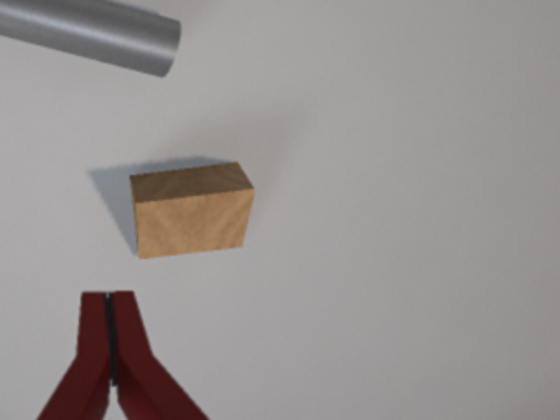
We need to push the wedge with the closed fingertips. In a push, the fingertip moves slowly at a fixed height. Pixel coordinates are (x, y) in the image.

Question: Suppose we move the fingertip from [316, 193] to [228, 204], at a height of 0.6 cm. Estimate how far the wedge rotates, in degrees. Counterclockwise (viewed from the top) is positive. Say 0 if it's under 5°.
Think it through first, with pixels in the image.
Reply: In the image, it goes mostly left.
The center of mass is at [189, 209].
The push's line passes through the center of mass.
Pushing left, through the center of mass, slides it with almost no turn.
Answer: 0
